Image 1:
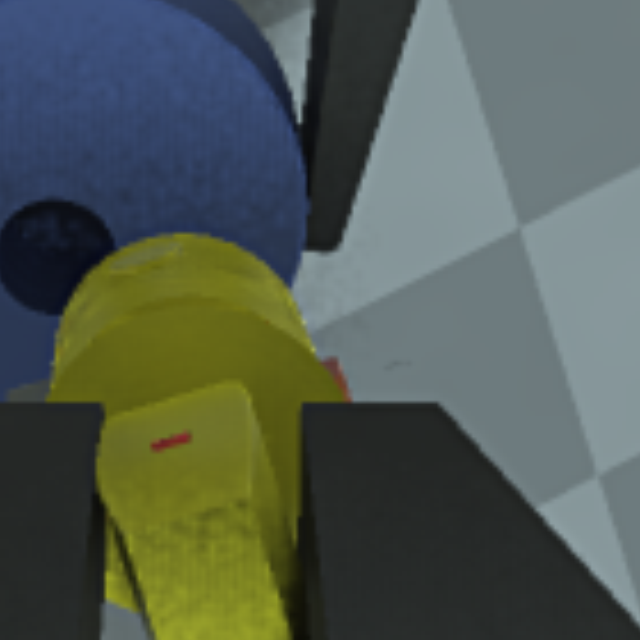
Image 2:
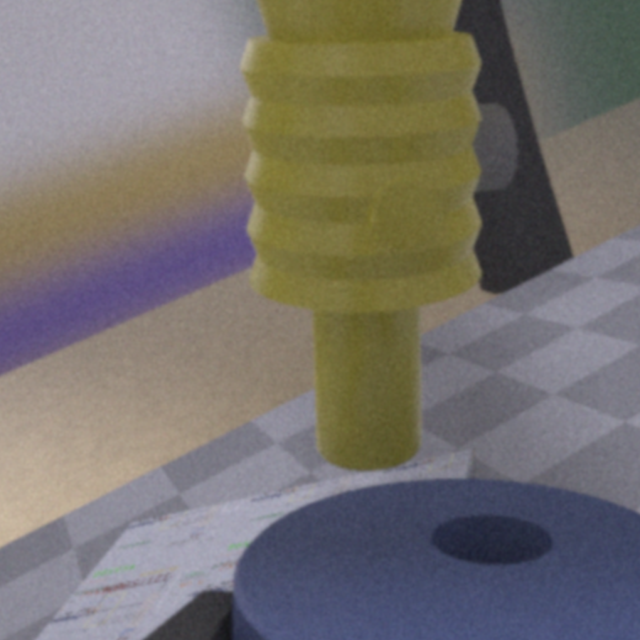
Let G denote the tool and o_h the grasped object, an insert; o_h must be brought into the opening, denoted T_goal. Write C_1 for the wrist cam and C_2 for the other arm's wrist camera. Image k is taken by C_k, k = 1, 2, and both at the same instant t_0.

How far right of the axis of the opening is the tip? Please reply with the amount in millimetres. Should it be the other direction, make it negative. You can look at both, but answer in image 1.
11

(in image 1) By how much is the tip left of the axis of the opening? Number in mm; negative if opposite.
-11

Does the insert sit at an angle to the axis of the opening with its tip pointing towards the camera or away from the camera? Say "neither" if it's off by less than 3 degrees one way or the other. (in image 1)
Away

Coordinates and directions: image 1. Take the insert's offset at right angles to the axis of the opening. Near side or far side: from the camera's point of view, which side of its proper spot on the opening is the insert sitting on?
Far side

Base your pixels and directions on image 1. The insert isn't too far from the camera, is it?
Yes, it is.

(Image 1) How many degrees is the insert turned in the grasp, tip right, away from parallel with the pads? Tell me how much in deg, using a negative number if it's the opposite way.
-2

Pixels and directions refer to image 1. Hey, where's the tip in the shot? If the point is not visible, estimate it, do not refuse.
[176, 317]

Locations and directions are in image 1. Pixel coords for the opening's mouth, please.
[55, 257]

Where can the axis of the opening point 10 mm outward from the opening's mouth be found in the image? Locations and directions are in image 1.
[48, 298]

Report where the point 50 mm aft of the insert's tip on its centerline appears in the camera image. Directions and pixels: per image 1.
[196, 480]

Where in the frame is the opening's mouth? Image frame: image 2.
[491, 538]

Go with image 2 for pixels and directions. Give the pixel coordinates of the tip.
[369, 446]

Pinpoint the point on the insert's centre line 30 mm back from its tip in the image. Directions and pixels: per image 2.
[362, 110]

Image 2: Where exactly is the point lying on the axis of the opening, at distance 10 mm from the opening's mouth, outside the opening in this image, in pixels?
[493, 424]

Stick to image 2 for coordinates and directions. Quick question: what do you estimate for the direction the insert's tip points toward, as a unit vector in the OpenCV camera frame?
[0.01, 0.98, 0.19]

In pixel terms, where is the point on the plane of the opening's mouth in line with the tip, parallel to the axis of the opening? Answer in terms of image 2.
[368, 529]

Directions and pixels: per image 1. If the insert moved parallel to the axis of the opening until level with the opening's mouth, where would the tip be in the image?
[177, 286]
